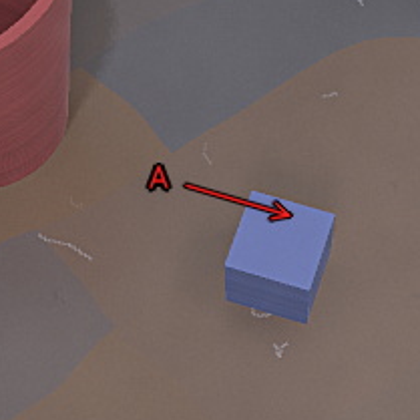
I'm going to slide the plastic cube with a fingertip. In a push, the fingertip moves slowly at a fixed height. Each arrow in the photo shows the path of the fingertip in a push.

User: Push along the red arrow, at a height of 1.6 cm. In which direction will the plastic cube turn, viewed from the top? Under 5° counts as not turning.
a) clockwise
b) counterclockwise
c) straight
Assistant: a
